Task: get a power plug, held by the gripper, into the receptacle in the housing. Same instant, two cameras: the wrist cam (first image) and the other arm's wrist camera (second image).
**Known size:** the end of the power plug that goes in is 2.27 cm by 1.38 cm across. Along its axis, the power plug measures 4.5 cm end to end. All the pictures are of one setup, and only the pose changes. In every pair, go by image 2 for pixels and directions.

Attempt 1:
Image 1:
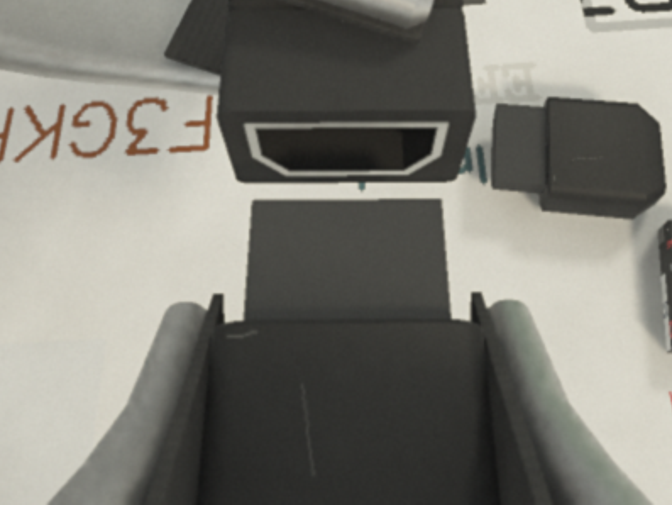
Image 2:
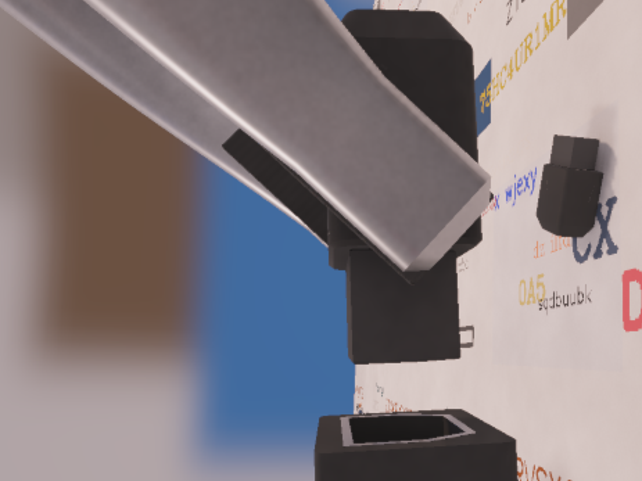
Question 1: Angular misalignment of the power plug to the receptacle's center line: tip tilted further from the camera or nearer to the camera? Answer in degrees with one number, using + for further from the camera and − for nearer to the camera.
0
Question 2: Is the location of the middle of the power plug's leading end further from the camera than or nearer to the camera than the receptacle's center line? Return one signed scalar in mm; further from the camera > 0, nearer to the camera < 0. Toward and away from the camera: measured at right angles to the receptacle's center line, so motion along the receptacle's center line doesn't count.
0.0
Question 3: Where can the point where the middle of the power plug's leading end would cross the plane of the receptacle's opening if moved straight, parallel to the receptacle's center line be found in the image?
(402, 426)
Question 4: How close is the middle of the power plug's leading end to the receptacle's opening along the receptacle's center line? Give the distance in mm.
9.2 mm

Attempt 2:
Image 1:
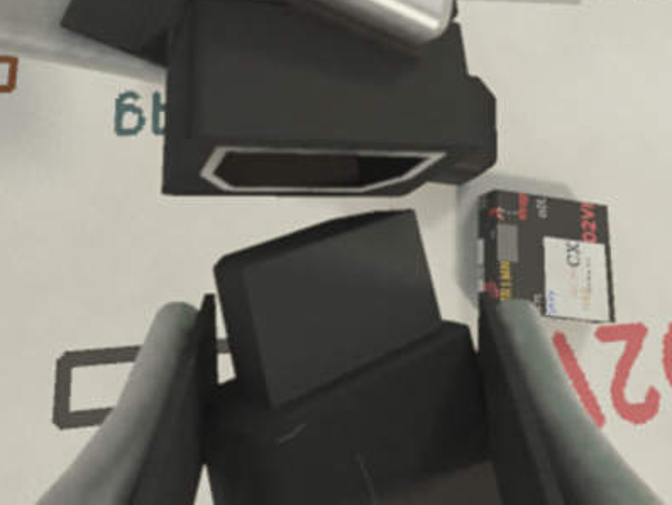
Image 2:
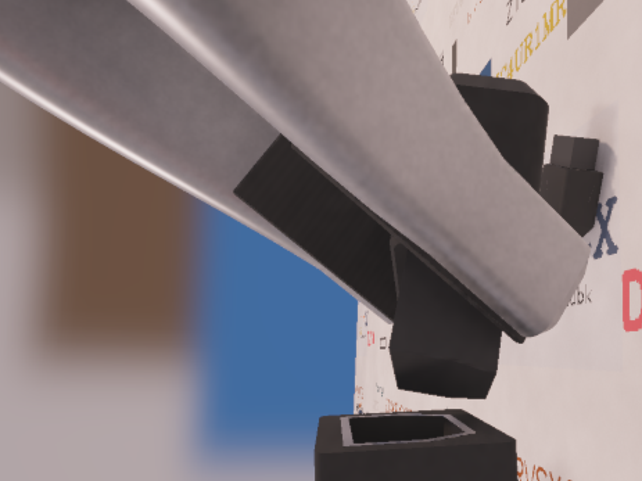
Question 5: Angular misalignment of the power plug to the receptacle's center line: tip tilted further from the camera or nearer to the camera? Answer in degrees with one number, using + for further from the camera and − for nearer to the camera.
-18
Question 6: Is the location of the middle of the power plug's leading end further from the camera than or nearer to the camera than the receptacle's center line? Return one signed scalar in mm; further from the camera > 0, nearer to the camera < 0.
1.1
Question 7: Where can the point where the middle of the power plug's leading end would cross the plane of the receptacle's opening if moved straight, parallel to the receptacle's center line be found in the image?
(443, 423)
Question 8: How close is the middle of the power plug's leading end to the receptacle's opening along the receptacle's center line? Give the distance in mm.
6.0 mm

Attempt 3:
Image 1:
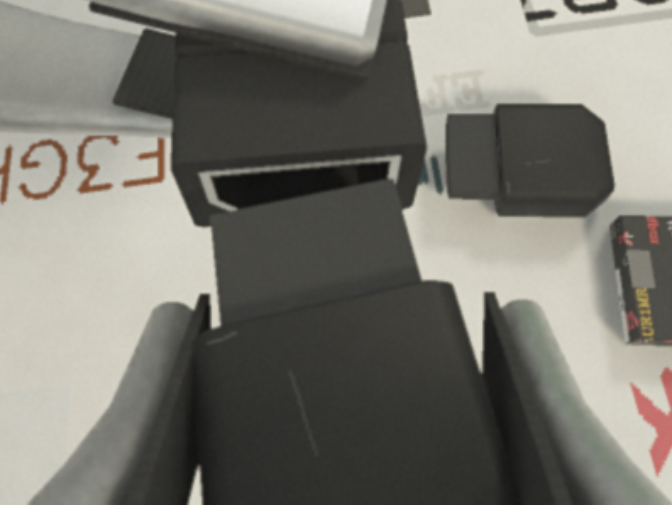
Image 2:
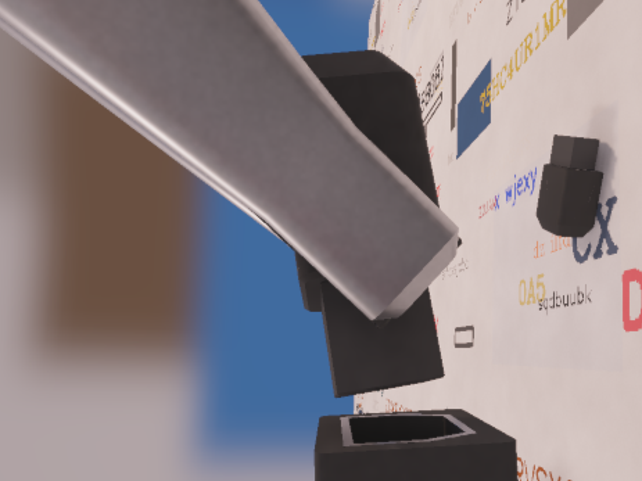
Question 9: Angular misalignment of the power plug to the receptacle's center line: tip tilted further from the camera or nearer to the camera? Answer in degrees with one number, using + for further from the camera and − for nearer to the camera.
-6
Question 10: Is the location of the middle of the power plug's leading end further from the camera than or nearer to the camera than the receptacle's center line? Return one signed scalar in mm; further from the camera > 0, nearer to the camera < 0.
0.0
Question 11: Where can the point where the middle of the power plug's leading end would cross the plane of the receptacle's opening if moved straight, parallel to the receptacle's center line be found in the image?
(387, 427)
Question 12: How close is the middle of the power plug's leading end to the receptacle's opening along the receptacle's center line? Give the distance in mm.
5.2 mm

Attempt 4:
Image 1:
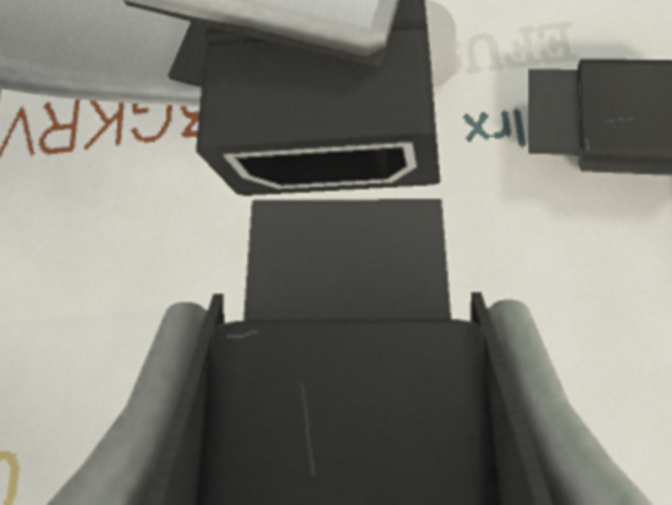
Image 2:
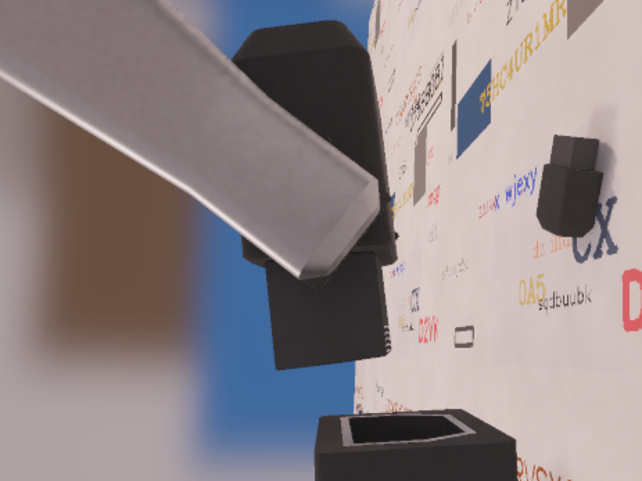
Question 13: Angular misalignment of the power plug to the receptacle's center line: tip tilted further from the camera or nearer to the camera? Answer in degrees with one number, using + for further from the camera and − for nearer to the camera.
0
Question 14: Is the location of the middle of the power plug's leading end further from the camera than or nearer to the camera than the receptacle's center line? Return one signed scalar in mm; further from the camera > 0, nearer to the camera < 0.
3.5
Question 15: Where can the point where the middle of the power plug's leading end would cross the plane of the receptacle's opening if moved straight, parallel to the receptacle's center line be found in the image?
(343, 425)
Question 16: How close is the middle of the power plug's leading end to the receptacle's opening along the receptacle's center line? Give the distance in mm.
9.3 mm

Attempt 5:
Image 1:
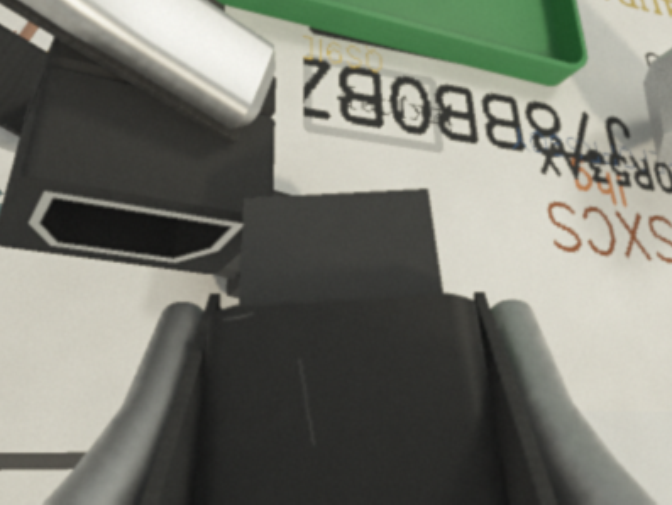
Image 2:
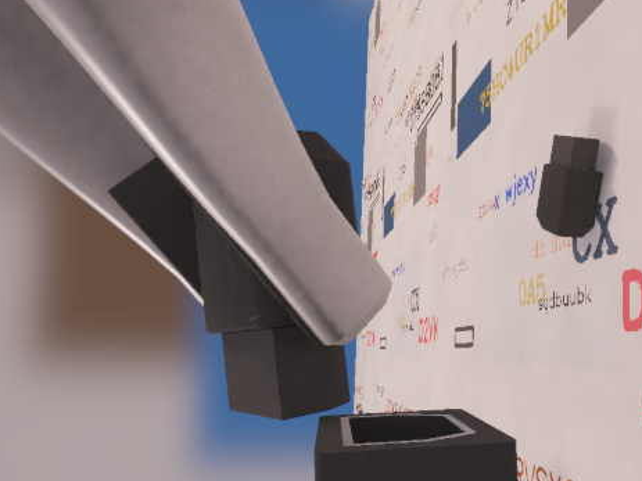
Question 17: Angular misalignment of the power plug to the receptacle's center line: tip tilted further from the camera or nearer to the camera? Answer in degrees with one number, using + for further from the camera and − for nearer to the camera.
2
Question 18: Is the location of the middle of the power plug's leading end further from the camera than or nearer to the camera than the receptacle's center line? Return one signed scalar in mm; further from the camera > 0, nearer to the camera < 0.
22.2
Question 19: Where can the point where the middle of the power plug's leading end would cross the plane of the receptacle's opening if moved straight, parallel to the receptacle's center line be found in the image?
(292, 412)
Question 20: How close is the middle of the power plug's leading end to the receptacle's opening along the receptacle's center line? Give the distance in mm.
0.9 mm
